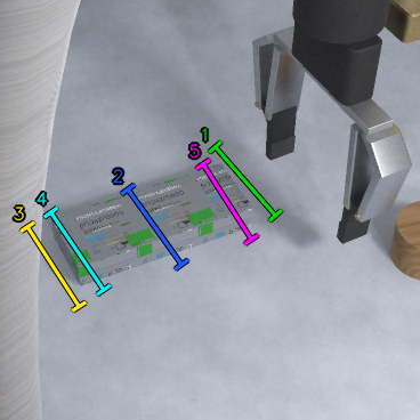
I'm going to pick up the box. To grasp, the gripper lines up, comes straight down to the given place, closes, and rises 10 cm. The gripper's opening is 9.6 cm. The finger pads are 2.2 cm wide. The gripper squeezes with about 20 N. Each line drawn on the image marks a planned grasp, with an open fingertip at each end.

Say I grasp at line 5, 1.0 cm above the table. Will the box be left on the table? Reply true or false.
false
